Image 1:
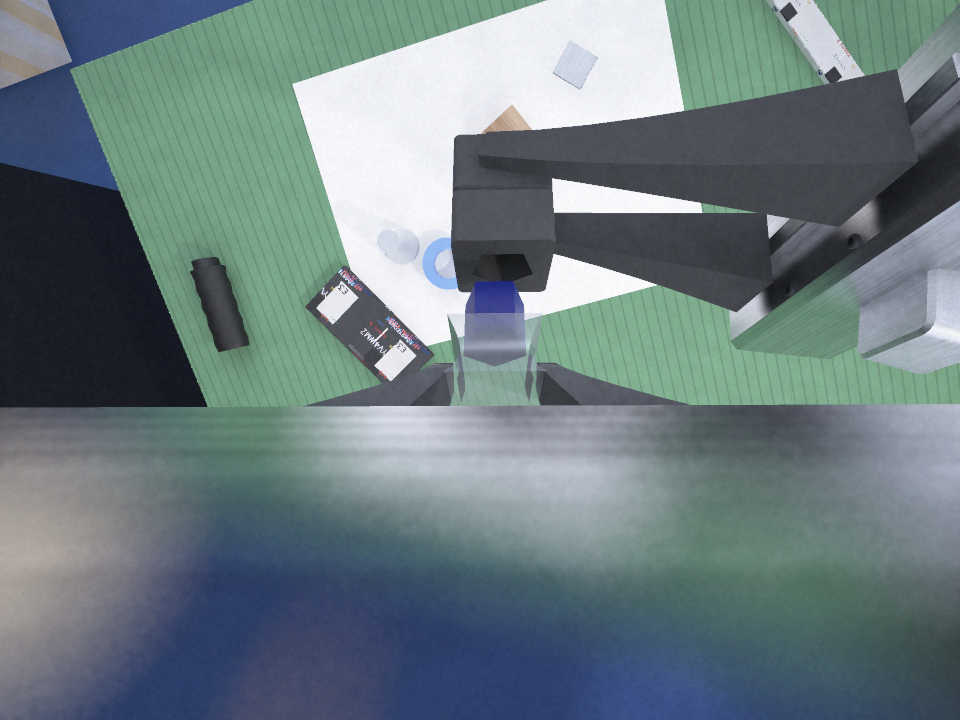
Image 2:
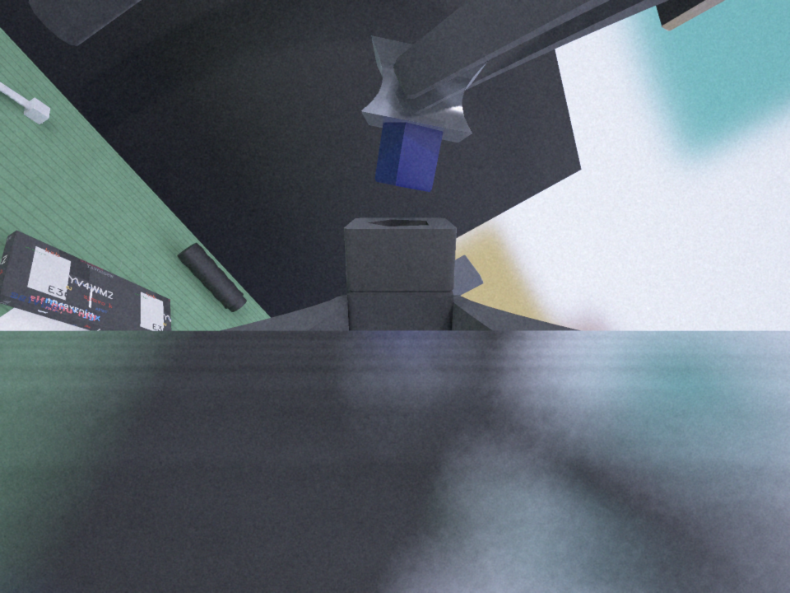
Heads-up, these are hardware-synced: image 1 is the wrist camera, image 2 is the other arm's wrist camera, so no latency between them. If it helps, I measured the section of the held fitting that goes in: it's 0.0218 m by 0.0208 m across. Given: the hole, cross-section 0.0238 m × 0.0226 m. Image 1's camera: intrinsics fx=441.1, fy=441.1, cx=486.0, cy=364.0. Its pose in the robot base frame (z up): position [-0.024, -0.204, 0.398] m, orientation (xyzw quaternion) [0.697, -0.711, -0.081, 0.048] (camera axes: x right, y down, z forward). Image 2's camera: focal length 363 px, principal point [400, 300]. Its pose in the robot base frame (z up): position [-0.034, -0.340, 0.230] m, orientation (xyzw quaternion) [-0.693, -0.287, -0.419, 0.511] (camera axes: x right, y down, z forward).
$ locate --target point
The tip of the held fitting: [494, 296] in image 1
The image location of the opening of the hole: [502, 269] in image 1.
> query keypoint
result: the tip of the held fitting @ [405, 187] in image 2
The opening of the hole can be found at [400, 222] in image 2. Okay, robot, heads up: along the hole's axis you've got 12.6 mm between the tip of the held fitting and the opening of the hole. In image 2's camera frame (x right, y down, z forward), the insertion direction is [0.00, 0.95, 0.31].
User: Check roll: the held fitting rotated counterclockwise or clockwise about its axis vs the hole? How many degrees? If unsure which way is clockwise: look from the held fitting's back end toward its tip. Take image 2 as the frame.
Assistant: 0°

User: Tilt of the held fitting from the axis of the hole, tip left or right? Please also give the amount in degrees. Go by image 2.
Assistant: 10° left

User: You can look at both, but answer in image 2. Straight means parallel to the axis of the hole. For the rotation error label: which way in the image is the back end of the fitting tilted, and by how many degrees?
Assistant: Right, 10°

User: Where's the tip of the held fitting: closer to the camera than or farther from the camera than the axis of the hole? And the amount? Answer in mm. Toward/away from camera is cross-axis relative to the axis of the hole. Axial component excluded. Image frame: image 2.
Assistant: 3.0 mm farther

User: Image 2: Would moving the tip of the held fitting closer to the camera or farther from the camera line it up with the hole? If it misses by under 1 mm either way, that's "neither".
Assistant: Closer

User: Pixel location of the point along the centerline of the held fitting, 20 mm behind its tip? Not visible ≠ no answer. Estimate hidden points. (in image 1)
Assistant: [494, 343]

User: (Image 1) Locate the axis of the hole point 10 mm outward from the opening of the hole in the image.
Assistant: [502, 292]

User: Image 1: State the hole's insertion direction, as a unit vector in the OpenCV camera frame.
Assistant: [0.00, -0.95, 0.32]

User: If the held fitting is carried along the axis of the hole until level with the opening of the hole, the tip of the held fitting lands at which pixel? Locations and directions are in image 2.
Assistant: [404, 221]

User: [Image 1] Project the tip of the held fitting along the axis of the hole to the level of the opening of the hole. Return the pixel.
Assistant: [494, 266]
